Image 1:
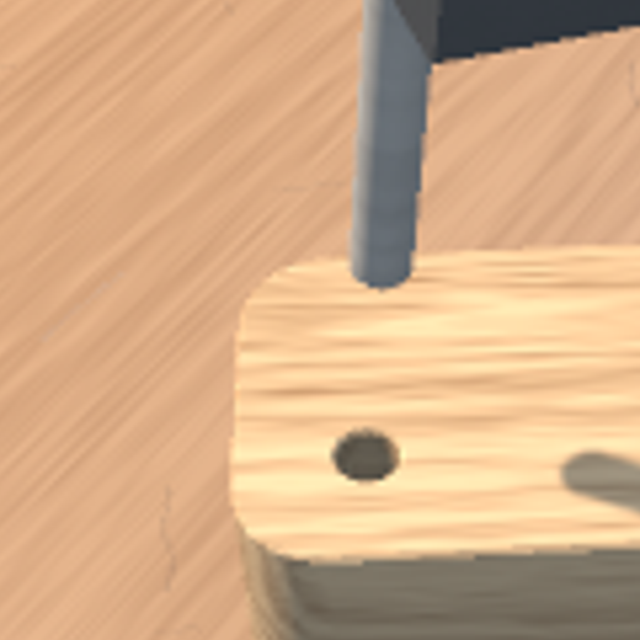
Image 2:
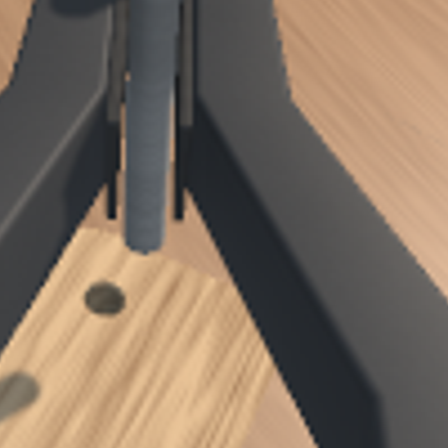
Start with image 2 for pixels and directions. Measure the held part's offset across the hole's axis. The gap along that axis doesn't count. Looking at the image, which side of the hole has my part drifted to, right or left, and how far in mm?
Right, 3.4 mm
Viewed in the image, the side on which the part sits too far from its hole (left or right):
Right
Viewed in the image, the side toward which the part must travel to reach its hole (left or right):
Left
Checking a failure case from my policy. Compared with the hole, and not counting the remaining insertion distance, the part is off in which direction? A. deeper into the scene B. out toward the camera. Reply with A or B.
B
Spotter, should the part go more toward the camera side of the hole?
No
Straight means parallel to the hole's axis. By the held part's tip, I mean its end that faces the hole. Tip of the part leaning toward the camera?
No
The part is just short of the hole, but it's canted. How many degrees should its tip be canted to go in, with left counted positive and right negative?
+7.8°
